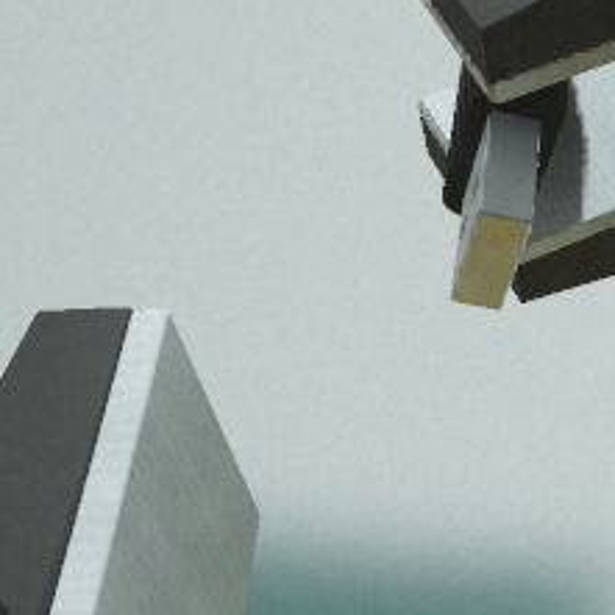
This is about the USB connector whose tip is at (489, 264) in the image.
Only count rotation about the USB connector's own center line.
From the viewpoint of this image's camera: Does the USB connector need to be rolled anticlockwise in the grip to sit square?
yes
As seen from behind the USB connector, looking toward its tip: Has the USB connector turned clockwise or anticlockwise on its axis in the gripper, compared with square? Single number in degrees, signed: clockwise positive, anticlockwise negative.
-18
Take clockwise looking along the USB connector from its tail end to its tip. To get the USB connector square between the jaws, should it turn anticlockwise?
no
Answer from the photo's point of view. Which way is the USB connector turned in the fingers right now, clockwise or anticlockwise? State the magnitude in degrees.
18 degrees clockwise
